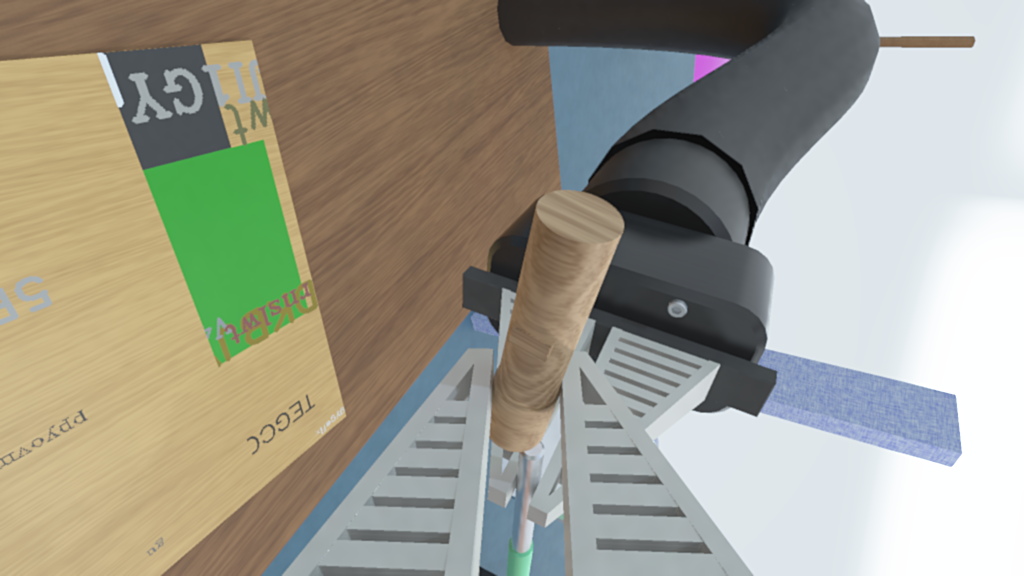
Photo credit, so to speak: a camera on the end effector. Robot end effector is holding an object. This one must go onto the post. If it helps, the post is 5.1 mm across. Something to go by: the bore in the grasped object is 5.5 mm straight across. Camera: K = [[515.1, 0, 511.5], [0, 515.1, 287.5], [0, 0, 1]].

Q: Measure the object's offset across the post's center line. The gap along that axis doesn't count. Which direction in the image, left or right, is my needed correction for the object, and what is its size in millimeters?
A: Right, 4 mm
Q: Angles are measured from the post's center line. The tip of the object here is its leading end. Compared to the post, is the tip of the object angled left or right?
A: Left.
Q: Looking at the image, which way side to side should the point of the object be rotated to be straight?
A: Right
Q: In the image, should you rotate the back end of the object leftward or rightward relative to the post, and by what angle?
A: Leftward, 7.6°
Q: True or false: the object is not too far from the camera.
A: True
